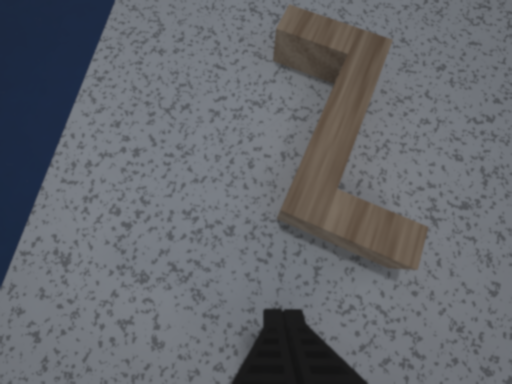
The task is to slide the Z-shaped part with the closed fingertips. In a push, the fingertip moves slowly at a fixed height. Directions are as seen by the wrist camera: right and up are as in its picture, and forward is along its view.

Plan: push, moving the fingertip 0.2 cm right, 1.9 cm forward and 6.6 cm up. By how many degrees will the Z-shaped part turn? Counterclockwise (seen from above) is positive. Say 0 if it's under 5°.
-10
